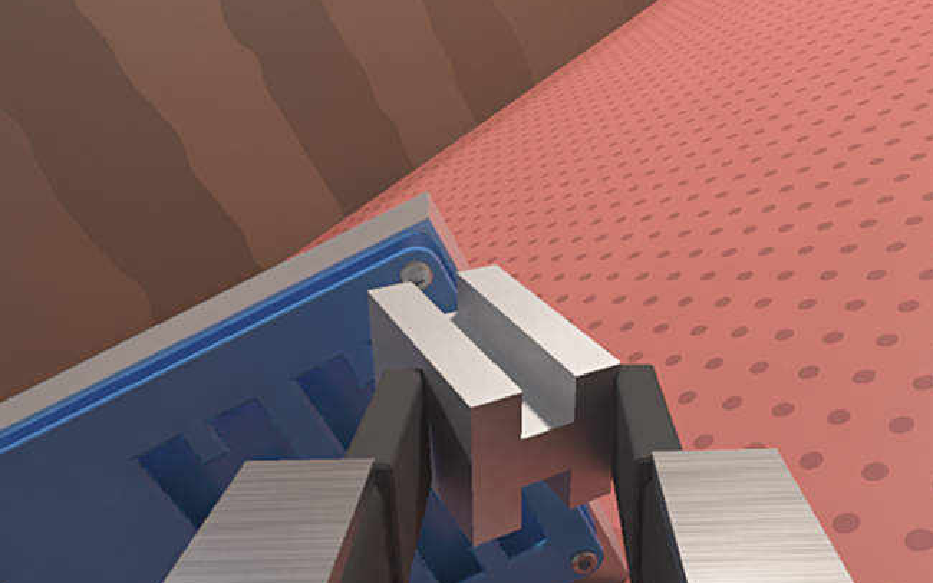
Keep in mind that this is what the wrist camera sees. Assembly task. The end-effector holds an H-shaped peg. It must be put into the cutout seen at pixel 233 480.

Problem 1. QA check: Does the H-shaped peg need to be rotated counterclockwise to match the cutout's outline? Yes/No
Yes
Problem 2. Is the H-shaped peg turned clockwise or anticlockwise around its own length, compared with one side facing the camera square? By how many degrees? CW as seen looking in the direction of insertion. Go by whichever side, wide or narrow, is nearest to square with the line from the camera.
34.8 degrees clockwise
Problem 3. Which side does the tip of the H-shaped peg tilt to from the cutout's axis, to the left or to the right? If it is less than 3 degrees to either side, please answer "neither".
left
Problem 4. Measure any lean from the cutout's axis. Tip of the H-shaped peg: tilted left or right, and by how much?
Left by 22.6°
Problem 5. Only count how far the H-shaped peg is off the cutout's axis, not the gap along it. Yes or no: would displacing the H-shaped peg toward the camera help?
No
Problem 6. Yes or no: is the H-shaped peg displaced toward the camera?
Yes
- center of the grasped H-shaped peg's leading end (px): [436, 337]
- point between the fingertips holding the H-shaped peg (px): [520, 424]
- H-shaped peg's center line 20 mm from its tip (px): [480, 383]
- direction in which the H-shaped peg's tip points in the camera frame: [-0.53, -0.40, 0.75]
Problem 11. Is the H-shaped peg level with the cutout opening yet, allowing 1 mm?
no
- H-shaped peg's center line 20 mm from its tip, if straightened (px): [439, 383]
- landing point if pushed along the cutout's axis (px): [435, 314]
